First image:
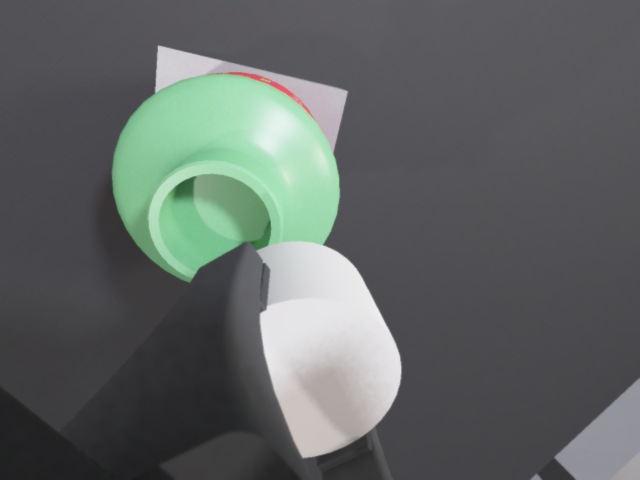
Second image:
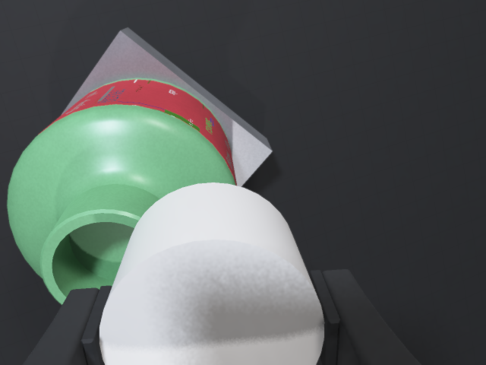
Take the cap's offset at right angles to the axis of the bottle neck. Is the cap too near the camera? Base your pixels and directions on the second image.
Yes

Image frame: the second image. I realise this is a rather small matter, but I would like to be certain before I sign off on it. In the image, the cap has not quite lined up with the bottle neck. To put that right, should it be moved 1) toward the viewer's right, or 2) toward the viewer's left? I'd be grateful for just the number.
2

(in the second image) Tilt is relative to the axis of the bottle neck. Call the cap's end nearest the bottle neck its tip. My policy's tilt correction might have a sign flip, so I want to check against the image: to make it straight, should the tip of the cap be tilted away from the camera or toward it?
The tip should be tilted toward the camera.

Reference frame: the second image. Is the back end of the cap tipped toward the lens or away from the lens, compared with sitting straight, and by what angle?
Toward the lens, 3°

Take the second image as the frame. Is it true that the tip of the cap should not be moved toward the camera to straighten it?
No
